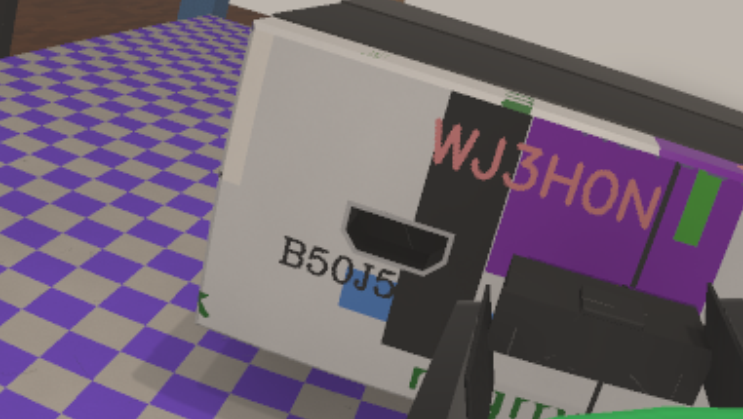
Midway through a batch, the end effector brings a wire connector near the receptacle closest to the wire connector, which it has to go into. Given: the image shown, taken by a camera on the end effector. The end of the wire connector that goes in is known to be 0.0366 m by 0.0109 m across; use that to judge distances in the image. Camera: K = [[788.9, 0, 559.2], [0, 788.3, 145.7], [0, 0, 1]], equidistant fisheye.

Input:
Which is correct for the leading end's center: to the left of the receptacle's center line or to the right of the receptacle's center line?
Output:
Left
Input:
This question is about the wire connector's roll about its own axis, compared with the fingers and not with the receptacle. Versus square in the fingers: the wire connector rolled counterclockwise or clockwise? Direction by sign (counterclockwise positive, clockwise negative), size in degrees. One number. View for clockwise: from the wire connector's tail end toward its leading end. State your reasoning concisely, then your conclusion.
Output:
Across its leading end, its midline runs from [504, 278] to [686, 331]
Square in the fingers, that would run from [501, 306] to [692, 304]
So it's rolled about 18° clockwise
Answer: -18
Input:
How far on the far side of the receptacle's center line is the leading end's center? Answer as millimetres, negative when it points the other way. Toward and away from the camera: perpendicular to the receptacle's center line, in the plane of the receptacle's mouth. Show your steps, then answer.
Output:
Leading end at [597, 306], receptacle at [605, 305]
Gap along the axis ≈ 12.6 mm
Pushed straight in, it lands at [594, 281]
Its miss has a component of 25.6 px to the near side
Scale that way ≈ 4.42 px/mm
Offset = 25.6 / 4.42 = 5.8 mm
Answer: -5.8
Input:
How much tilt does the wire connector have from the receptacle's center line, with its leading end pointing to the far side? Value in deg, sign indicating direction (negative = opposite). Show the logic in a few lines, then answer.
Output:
If it were straight, the wire connector would be seen about 24° from end-on
It's seen about 24° from end-on
Its tail end leans 24 - 24 = 0°
Answer: 0
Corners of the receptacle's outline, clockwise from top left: [528, 256], [697, 305], [678, 351], [512, 304]
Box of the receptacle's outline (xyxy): [512, 256, 697, 351]
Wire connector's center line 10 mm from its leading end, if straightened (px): [599, 329]
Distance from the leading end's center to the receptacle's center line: 6.0 mm
